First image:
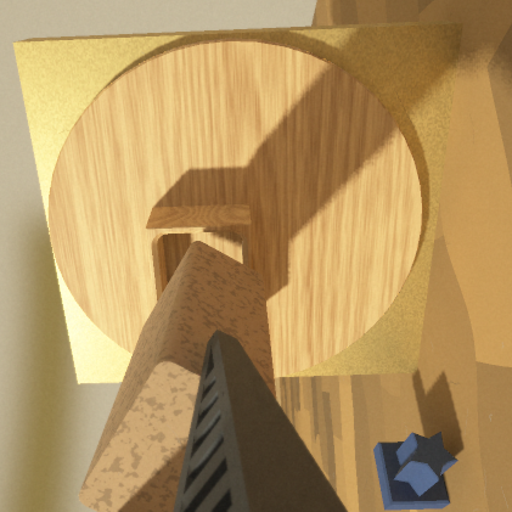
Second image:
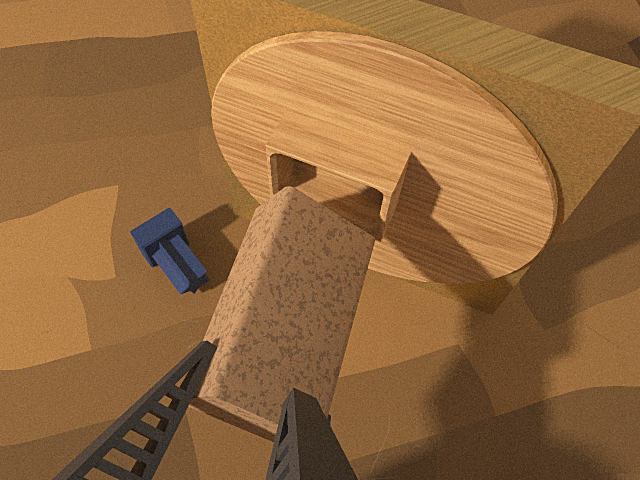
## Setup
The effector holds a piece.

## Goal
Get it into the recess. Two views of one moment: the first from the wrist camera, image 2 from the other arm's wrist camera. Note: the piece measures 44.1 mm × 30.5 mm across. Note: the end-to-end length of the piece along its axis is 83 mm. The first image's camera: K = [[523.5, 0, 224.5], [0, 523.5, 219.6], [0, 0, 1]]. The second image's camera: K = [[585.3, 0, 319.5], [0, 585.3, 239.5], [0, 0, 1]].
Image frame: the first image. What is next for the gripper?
Swing the piece's rear end 2° right and 7° to the far side, pivoting on its tip. Roll it 32° counterclockwise, as seen from its rear end. Then guide it straight in.
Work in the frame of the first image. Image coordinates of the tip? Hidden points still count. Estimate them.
(202, 304)
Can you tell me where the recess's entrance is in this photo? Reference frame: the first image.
(202, 287)
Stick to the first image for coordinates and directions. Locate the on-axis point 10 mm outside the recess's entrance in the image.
(201, 301)
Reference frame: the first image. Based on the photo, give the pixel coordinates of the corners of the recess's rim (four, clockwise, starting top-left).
(155, 236), (242, 233), (245, 334), (165, 337)
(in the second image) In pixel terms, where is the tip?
(314, 224)
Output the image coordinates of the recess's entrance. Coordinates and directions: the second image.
(326, 196)
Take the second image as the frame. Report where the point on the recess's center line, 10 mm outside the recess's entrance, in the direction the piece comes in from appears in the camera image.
(316, 215)
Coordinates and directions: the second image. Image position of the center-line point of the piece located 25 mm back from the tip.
(297, 277)
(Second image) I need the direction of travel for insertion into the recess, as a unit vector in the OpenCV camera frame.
[0.40, -0.80, 0.45]
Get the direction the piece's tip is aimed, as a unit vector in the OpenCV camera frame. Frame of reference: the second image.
[0.27, -0.83, 0.48]
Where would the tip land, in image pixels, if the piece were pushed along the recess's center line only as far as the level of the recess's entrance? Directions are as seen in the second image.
(328, 198)
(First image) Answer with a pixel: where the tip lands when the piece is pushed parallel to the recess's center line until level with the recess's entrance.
(203, 285)
